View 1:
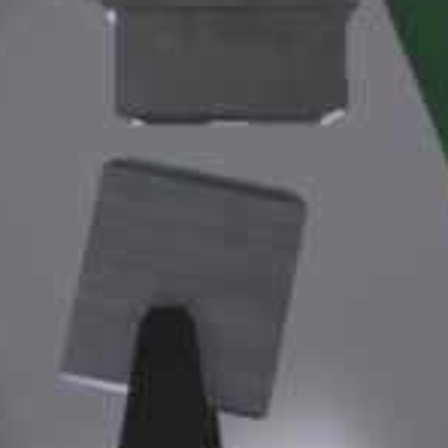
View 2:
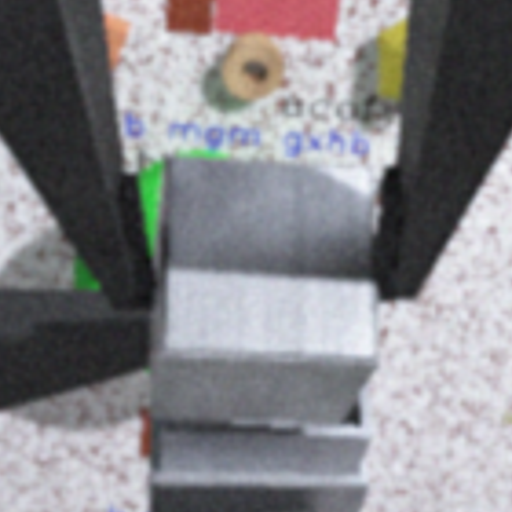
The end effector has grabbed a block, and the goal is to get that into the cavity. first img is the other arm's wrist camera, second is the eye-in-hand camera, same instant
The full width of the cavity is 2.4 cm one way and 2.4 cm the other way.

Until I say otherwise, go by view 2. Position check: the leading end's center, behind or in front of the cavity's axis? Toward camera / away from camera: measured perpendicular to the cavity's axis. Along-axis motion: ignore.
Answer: in front
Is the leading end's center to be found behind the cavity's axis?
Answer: no
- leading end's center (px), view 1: (209, 176)
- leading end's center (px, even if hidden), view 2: (245, 332)
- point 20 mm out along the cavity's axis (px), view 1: (233, 280)
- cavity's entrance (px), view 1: (231, 118)
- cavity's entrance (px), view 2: (266, 343)
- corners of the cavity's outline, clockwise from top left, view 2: (175, 265), (351, 271), (362, 427), (173, 423)
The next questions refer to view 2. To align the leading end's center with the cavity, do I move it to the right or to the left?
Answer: right
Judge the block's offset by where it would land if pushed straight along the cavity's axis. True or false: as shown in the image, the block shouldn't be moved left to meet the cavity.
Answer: True
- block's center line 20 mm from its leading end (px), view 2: (265, 271)
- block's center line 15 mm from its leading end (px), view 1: (184, 298)
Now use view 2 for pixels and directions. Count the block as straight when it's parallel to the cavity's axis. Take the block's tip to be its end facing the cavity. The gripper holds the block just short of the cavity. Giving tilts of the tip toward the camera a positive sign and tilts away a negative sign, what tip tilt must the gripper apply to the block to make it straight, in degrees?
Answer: +12°
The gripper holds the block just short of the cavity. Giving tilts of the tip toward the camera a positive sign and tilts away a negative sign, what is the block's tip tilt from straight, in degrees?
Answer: -12°
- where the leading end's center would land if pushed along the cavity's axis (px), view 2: (240, 361)
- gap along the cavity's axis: 7.1 mm
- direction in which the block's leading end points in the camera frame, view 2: [-0.14, 0.31, 0.94]
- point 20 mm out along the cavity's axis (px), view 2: (282, 255)
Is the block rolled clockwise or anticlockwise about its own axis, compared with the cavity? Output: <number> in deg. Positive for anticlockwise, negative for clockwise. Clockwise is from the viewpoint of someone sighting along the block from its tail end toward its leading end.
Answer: 0
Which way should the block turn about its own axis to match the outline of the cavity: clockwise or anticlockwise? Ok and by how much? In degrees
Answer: 0°
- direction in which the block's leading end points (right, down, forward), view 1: [0.20, -0.98, 0.08]
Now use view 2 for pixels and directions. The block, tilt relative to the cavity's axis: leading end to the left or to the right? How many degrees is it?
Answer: left, 4°
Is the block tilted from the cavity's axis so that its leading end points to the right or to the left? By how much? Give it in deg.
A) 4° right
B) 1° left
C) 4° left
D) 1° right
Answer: C
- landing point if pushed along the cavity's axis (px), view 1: (208, 117)
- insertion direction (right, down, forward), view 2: [-0.10, 0.50, 0.86]
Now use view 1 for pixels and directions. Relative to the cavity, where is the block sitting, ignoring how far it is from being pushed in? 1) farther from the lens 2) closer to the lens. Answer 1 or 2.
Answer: 2
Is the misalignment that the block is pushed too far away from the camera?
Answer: No
